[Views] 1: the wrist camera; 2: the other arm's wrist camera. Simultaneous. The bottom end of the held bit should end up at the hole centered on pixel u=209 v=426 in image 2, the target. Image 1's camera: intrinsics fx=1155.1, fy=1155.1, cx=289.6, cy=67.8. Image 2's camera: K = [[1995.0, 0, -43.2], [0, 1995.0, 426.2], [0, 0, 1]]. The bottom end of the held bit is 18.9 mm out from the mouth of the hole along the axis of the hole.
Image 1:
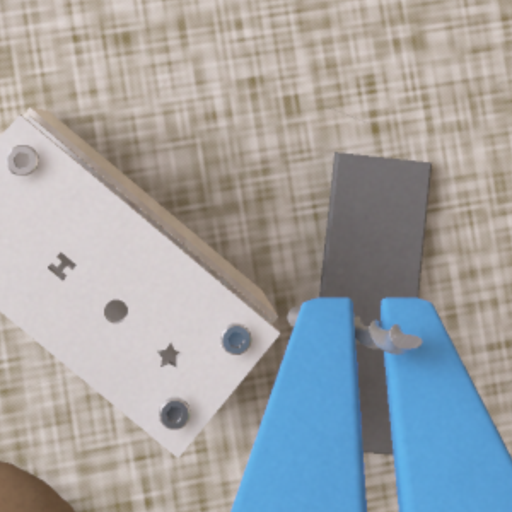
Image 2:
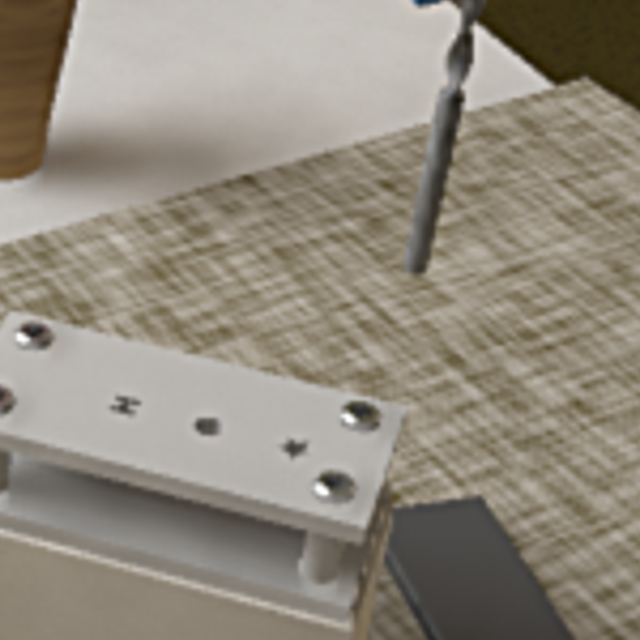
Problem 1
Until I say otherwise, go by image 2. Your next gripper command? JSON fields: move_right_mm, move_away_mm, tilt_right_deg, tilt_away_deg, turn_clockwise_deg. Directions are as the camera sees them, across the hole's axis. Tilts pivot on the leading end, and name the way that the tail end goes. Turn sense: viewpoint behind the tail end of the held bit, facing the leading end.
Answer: {"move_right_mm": -23.6, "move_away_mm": -16.8, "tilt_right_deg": -1, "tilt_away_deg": -8, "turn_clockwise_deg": 0}
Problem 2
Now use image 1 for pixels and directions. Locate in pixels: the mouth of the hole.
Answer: (116, 311)
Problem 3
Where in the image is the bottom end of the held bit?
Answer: (297, 317)
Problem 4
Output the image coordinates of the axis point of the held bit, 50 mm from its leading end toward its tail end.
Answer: (388, 337)
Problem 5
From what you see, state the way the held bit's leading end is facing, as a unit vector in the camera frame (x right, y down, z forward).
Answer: [-0.20, 0.16, 0.97]
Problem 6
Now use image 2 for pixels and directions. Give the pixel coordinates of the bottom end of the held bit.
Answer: (414, 270)
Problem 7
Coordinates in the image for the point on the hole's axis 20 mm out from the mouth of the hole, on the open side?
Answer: (225, 307)
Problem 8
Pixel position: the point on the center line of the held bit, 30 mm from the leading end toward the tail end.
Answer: (459, 59)
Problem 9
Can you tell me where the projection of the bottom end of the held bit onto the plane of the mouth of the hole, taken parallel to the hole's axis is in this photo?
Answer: (391, 381)
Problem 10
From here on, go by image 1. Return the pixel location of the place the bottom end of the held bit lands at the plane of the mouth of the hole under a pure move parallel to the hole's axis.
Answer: (284, 299)
